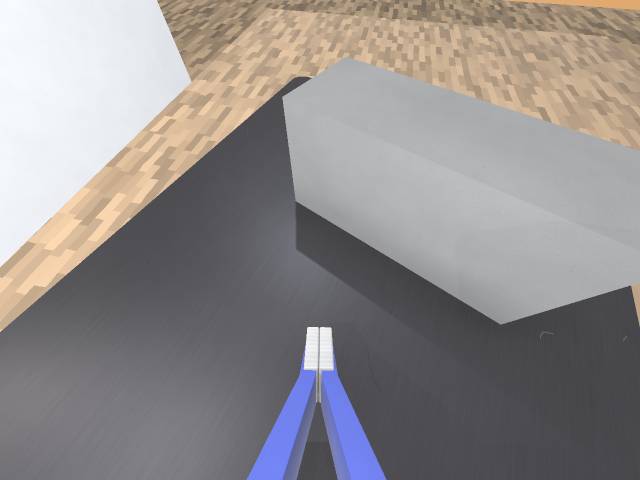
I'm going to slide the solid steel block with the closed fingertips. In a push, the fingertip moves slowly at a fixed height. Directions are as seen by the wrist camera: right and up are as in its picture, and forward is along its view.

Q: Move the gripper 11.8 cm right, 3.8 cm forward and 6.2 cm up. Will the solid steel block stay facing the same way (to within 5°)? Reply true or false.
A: false

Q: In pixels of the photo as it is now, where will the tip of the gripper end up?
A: [490, 228]

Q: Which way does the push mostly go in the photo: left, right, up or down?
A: right

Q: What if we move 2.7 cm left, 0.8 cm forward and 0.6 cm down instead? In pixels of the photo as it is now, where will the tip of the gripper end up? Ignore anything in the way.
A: [272, 346]

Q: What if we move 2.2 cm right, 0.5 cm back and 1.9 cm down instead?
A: [364, 385]
